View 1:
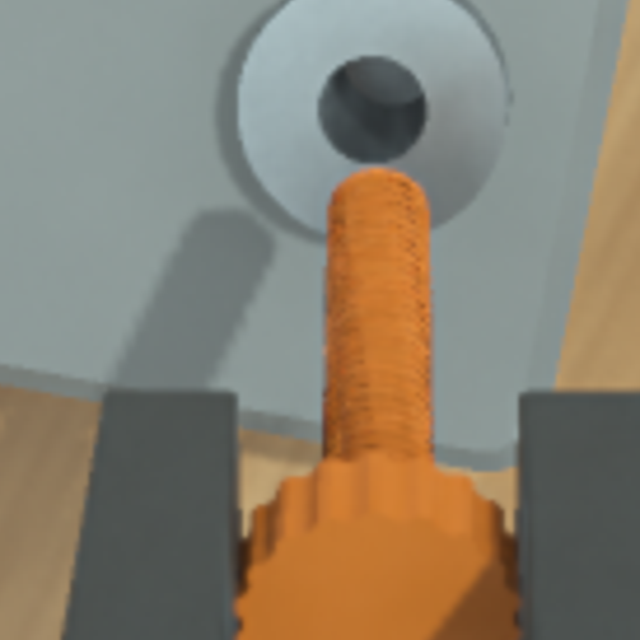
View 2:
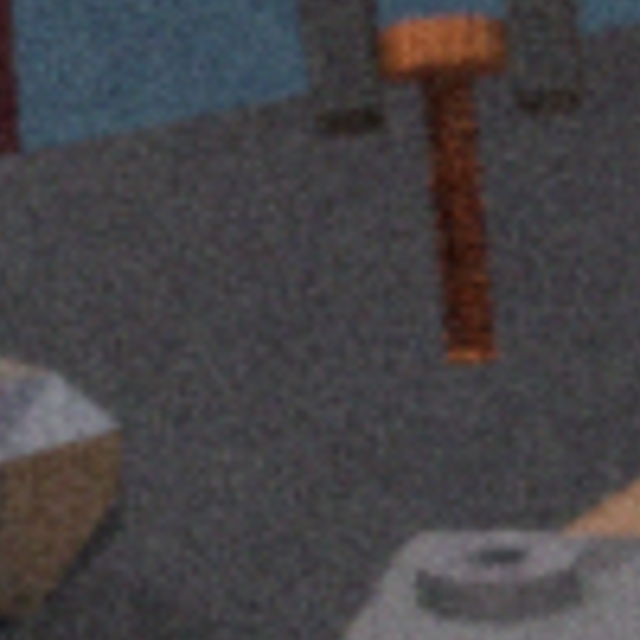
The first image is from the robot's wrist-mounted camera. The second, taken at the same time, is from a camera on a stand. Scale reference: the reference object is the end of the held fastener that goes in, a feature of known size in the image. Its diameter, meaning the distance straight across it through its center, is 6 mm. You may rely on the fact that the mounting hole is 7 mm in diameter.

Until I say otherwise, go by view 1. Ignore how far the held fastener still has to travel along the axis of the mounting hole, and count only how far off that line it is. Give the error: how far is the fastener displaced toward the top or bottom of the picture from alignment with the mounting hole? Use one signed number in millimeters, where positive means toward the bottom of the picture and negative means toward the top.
+1.9 mm
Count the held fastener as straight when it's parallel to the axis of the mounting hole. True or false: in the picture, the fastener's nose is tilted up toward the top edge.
True
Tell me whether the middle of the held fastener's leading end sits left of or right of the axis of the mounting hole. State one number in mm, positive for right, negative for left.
1.7
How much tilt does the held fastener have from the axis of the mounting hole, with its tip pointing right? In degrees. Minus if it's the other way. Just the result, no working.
-3
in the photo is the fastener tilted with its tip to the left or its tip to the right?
left
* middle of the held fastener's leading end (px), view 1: (378, 208)
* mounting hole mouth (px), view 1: (372, 110)
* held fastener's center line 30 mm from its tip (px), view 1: (378, 550)
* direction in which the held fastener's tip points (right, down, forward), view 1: [0.00, -0.66, 0.75]
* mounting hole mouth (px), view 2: (496, 557)
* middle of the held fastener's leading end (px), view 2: (472, 361)
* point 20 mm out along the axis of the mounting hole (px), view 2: (488, 374)
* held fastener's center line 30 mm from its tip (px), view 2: (446, 79)
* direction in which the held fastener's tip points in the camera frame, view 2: [0.09, 0.98, -0.16]
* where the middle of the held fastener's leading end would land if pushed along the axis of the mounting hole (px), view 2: (480, 551)
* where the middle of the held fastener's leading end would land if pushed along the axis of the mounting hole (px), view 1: (399, 140)
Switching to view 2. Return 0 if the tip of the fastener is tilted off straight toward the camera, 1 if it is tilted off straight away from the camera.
0
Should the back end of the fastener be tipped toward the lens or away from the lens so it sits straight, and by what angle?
Toward the lens, 24°
